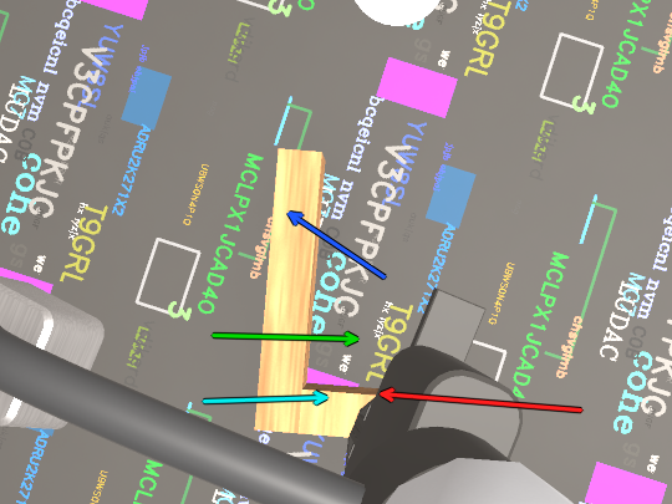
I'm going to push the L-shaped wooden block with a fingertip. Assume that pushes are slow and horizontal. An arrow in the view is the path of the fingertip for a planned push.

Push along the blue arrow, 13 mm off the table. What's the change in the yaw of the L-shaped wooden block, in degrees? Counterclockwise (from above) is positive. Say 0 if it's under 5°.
11
